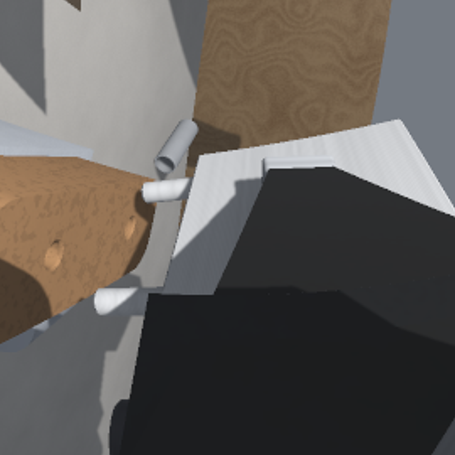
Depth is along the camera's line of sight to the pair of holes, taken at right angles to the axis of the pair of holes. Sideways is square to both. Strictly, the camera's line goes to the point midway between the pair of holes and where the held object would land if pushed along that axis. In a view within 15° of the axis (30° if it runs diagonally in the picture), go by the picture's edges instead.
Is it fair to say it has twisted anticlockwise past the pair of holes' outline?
Yes

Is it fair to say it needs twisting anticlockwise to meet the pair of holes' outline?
No

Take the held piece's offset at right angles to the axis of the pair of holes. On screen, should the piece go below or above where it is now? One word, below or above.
below

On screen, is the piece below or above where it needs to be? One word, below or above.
above

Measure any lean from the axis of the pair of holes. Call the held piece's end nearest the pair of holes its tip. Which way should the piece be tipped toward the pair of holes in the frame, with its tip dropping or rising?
rising

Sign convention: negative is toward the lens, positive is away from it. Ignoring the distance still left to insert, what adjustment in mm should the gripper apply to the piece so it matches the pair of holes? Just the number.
2.8

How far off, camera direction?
2.8 mm too close to the camera.

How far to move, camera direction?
2.8 mm away from the camera.
